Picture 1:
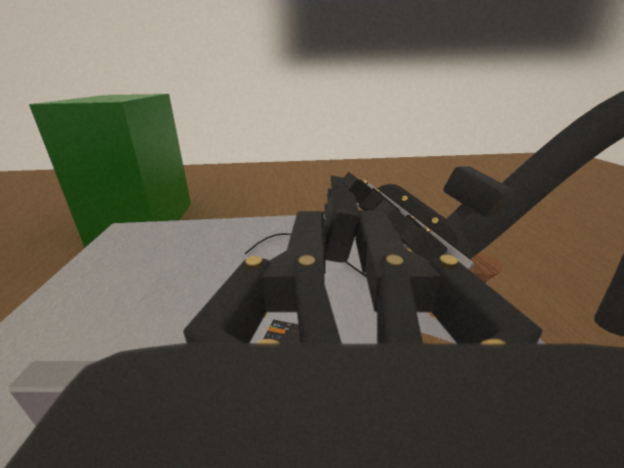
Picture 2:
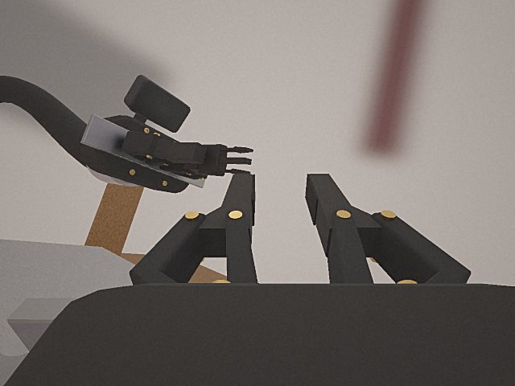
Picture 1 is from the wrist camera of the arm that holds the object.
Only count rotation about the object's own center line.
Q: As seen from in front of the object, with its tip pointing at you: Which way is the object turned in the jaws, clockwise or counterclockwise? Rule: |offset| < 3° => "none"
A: Counterclockwise
